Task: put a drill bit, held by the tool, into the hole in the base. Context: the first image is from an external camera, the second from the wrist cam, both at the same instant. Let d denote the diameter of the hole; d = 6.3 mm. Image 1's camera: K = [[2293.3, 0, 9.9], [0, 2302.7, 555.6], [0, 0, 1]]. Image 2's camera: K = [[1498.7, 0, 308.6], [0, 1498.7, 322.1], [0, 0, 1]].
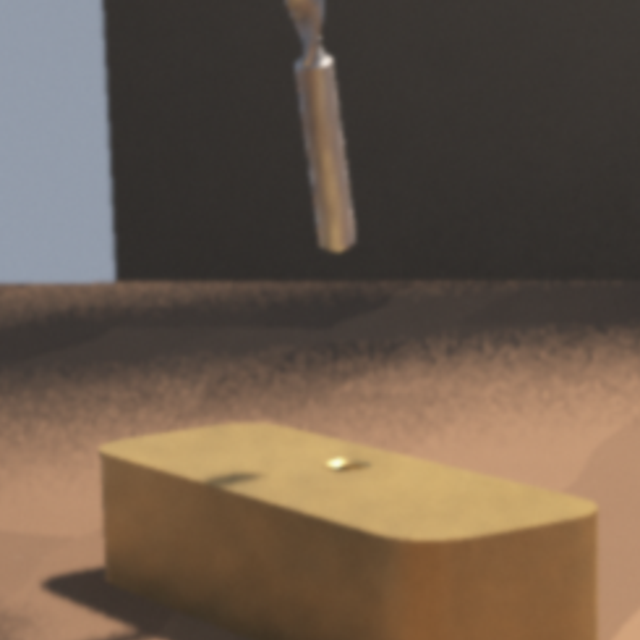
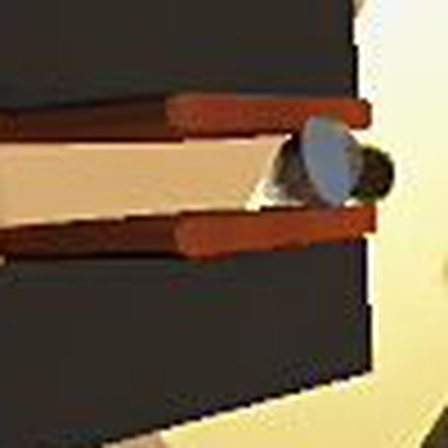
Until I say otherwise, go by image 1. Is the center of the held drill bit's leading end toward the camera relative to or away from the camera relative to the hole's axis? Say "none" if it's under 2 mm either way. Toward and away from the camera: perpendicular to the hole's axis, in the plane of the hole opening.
none

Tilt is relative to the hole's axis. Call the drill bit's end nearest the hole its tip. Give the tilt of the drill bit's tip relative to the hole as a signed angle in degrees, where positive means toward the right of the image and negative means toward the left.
+6°

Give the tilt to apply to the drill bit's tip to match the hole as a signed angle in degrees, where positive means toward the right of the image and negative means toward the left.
-6°

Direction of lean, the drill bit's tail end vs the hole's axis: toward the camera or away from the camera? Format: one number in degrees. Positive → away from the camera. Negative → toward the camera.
-17

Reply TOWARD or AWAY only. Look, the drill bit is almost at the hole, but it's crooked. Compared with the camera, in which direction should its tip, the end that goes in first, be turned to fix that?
TOWARD
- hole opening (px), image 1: [346, 465]
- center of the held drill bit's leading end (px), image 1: [338, 244]
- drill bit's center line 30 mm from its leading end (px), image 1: [310, 41]
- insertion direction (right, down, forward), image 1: [0.06, 0.97, 0.23]
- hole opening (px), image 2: [366, 175]
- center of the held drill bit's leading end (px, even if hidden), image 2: [287, 182]
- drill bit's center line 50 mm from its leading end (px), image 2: [315, 168]
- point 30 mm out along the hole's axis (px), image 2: [296, 176]
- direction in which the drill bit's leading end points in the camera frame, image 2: [-0.05, -0.07, 1.00]
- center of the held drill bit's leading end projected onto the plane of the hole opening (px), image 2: [363, 180]
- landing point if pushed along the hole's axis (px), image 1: [343, 464]

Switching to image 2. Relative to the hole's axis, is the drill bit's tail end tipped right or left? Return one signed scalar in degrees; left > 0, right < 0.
-18

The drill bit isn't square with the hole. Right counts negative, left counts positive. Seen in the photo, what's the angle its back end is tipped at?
-18°
